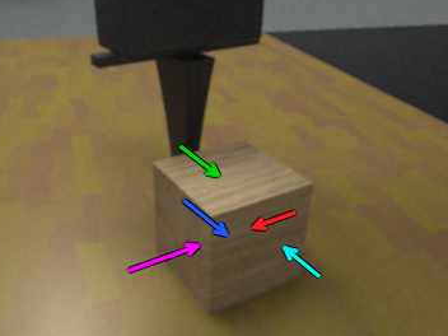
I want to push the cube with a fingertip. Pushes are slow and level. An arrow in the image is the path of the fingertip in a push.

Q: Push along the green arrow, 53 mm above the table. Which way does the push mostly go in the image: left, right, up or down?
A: right

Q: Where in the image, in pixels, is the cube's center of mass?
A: (227, 220)

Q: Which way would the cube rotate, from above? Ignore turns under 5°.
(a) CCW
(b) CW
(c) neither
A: c
